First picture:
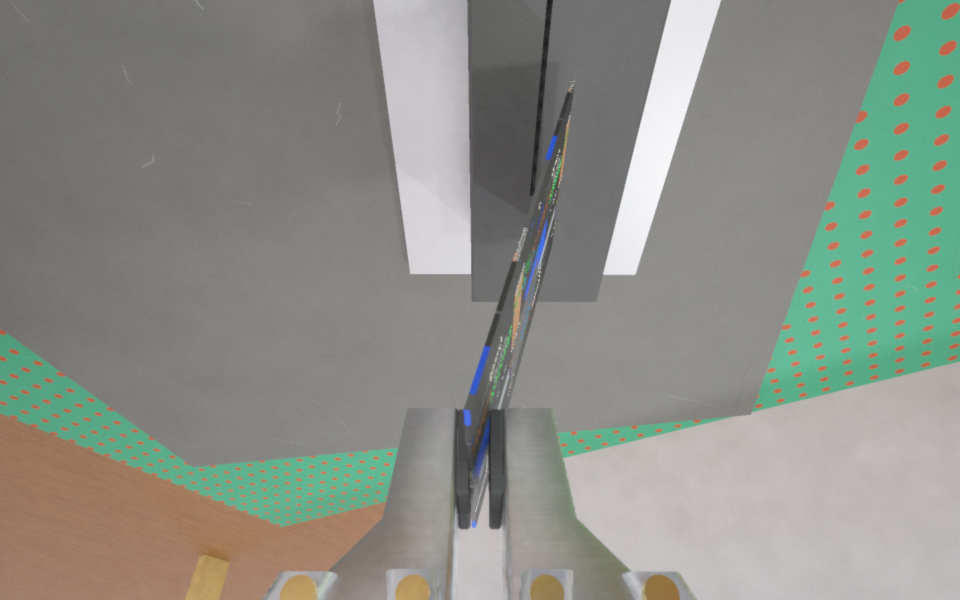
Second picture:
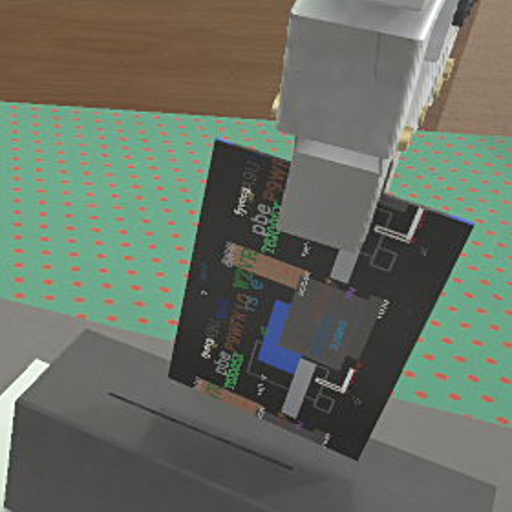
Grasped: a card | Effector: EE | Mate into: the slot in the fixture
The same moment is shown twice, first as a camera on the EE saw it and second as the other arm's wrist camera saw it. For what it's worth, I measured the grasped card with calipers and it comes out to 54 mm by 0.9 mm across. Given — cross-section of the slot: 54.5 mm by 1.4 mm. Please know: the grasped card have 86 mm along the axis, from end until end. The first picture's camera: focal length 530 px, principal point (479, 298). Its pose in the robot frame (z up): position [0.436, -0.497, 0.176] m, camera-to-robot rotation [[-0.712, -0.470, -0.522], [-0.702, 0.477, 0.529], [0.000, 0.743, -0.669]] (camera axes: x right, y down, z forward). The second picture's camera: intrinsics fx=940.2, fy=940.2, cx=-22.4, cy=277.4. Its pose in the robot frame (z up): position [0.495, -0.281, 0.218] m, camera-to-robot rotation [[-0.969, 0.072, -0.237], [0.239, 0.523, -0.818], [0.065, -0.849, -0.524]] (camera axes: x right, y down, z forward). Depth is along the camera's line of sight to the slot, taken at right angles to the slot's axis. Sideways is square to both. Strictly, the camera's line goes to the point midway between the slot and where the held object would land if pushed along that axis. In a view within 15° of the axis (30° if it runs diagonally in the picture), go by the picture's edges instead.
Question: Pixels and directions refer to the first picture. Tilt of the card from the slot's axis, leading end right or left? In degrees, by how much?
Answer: Right, 16 deg
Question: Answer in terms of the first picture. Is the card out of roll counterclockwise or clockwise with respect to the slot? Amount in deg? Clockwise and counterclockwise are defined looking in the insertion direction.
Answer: 0 deg
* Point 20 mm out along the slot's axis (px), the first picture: (546, 153)
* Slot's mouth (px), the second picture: (196, 429)
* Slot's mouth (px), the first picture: (539, 110)
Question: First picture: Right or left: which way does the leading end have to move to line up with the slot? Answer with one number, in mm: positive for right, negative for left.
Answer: -2.6
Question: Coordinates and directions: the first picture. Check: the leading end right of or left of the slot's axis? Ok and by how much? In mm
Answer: Right, 2.6 mm
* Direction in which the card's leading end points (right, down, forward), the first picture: [0.27, -0.76, 0.60]
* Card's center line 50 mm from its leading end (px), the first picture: (518, 319)
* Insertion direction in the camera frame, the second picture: [-0.06, 0.85, 0.52]
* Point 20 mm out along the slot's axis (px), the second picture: (210, 372)
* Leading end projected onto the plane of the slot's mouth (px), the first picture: (557, 158)
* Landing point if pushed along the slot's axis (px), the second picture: (253, 437)
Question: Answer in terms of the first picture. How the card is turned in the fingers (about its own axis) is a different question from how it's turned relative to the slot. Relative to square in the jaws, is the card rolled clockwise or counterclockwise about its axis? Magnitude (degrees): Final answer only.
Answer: Counterclockwise, 1 deg
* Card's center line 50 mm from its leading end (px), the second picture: (300, 294)
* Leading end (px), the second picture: (259, 417)
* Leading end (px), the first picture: (560, 174)
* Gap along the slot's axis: 7.4 mm
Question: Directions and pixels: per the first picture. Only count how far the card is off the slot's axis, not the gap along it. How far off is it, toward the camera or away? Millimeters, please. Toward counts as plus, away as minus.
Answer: -15.5 mm
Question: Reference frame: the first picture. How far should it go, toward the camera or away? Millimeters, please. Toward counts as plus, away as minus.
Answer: +15.5 mm
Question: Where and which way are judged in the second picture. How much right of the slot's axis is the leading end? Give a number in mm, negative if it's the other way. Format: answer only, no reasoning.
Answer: 15.2
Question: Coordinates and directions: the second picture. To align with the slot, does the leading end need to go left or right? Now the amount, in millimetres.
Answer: Left, 15.2 mm
